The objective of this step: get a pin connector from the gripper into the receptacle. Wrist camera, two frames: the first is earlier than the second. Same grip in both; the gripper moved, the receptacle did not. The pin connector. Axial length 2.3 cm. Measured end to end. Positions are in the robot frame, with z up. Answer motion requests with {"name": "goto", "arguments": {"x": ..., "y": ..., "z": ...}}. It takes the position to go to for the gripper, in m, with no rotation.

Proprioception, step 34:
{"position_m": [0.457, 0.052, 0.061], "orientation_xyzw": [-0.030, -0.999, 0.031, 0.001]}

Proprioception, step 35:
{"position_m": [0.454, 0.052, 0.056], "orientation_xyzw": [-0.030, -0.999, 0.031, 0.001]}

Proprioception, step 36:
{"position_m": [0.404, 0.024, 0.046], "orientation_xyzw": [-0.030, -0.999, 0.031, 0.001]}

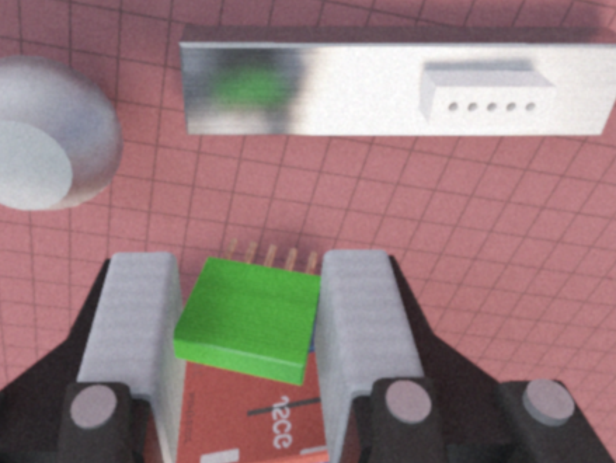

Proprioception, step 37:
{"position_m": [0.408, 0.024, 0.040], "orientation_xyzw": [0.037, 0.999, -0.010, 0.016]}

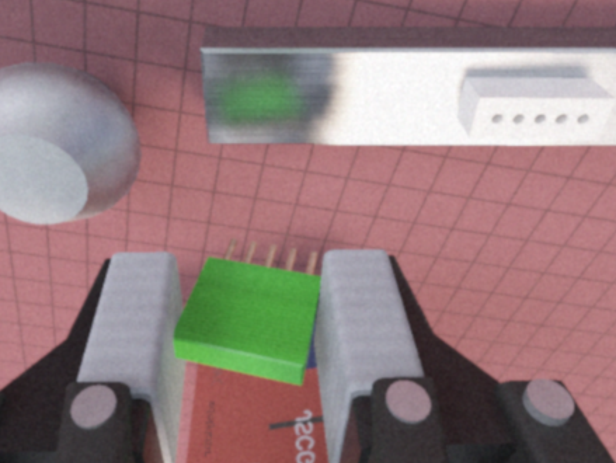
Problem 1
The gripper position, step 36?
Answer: [0.404, 0.024, 0.046]
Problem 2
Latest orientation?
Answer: [0.037, 0.999, -0.010, 0.016]
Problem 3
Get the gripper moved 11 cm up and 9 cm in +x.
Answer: {"name": "goto", "arguments": {"x": 0.498, "y": 0.024, "z": 0.150}}
